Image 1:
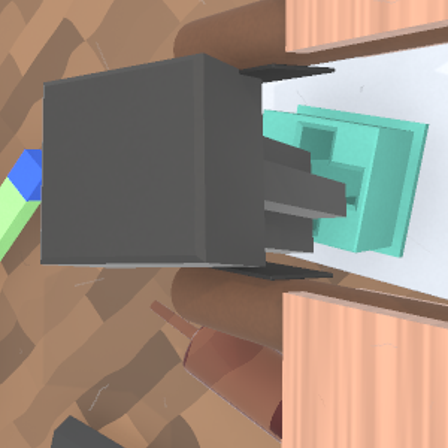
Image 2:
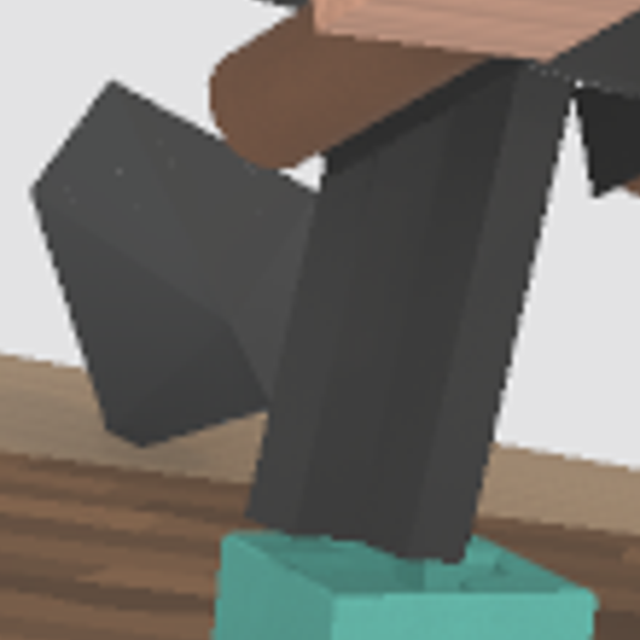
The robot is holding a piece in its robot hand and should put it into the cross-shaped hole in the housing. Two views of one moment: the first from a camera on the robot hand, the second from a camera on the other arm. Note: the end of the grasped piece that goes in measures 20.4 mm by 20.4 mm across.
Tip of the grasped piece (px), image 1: (296, 203)
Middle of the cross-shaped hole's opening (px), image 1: (307, 178)
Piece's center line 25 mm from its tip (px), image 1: (239, 190)
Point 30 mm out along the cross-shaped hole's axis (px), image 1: (233, 179)
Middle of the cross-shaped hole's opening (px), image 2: (409, 562)
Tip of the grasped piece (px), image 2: (359, 533)
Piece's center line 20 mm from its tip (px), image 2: (408, 319)
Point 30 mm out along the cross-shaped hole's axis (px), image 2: (444, 239)
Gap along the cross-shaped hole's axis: 2.7 mm
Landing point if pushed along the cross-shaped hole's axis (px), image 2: (356, 562)
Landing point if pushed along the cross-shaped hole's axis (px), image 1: (302, 202)

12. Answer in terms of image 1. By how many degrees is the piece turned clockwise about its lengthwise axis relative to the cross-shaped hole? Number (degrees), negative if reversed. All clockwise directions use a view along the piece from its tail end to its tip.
-16

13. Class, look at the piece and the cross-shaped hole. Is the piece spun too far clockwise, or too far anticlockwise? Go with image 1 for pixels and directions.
anticlockwise

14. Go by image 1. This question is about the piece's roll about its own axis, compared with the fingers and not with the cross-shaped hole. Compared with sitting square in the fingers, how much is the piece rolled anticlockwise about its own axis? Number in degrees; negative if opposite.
5

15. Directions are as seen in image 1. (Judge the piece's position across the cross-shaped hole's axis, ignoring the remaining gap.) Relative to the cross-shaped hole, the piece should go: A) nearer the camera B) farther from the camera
A

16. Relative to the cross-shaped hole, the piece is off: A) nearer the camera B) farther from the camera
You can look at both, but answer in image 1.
B

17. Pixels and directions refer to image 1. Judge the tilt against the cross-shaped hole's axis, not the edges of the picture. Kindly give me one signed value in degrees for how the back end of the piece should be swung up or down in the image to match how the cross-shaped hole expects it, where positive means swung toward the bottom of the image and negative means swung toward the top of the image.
+6°

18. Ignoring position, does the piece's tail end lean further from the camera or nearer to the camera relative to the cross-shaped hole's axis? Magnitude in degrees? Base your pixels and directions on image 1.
2 degrees nearer
